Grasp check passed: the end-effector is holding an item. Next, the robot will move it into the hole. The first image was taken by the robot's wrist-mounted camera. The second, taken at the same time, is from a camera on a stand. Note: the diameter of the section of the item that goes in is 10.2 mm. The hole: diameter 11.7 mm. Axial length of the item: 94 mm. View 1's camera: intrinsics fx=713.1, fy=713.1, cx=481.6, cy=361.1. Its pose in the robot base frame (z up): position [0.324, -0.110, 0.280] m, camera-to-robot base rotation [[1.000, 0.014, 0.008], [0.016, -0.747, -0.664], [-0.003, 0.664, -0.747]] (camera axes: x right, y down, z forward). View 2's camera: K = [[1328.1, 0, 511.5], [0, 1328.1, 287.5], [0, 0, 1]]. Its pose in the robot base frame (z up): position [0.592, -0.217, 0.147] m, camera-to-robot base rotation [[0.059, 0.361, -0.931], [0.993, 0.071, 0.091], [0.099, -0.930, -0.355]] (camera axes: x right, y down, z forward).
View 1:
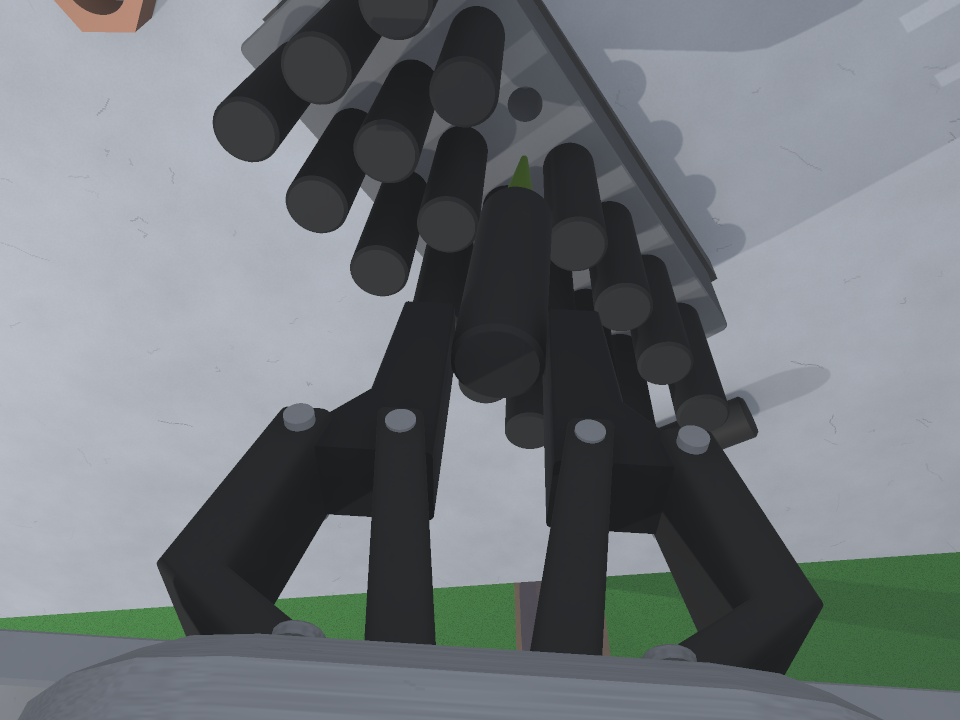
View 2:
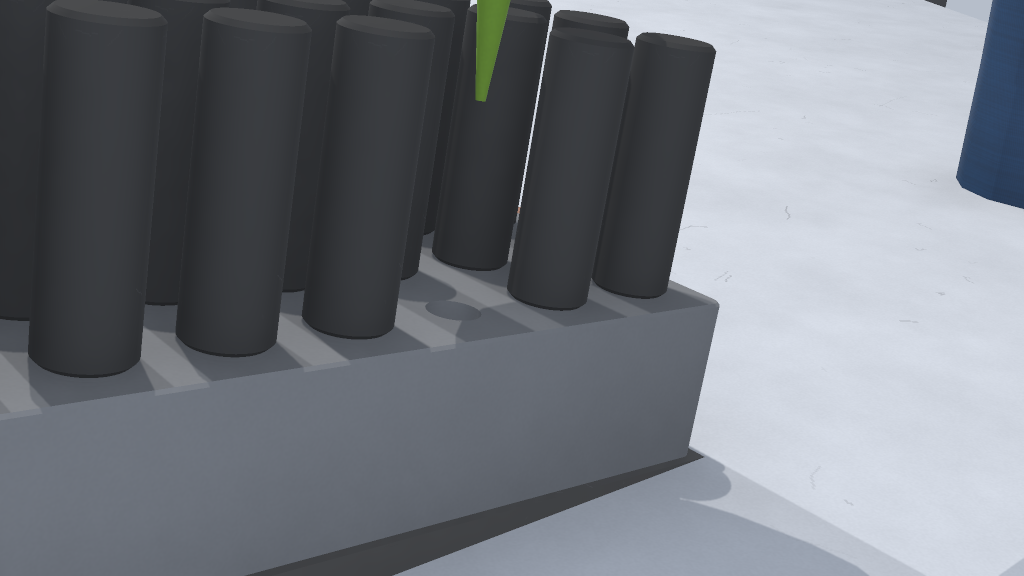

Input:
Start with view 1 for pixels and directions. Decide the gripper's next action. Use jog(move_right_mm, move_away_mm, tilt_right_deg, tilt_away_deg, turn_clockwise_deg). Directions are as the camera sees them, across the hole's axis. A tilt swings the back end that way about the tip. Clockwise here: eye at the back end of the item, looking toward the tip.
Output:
jog(0.0, -1.1, 3, -1, 0)
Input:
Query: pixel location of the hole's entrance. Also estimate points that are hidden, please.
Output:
(525, 104)
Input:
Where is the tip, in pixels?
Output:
(524, 158)
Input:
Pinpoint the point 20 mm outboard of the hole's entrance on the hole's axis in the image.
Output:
(524, 125)
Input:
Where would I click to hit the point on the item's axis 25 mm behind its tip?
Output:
(519, 197)
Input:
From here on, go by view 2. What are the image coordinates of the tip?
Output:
(480, 100)
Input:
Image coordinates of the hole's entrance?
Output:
(453, 310)
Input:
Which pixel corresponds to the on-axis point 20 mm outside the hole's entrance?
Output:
(467, 217)
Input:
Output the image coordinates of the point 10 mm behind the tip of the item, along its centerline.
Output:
(487, 49)
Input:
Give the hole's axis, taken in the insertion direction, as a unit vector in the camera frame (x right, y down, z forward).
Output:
[-0.16, 0.94, 0.30]
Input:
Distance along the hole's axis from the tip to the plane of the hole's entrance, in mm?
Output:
43.8 mm
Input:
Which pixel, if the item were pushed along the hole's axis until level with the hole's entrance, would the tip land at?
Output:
(447, 309)
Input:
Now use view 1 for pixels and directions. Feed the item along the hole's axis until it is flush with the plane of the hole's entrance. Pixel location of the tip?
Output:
(524, 107)
